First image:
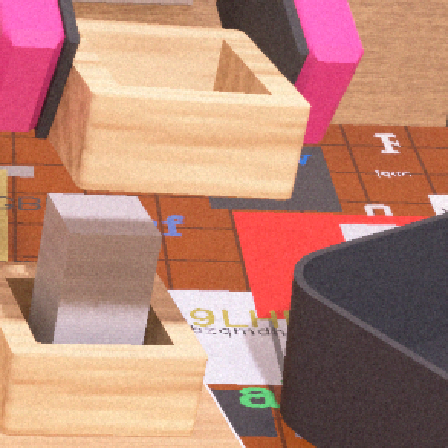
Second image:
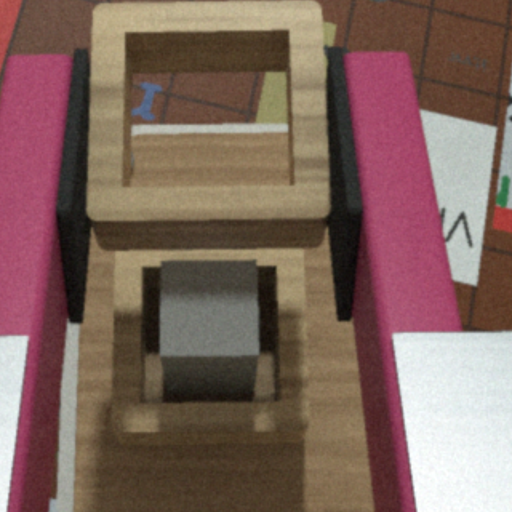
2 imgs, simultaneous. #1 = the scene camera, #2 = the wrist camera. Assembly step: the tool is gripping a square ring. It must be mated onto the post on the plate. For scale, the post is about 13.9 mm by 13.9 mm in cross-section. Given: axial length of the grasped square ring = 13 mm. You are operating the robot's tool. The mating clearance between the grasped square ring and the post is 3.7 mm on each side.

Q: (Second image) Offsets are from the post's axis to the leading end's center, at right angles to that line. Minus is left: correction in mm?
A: -1 mm
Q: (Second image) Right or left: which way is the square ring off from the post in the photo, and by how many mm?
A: Right, 1 mm
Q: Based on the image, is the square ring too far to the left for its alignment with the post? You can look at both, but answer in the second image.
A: No
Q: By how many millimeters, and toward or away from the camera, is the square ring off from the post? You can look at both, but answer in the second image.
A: 18 mm away from the camera.
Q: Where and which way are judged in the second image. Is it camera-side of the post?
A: No.
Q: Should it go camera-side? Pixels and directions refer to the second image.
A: Yes.
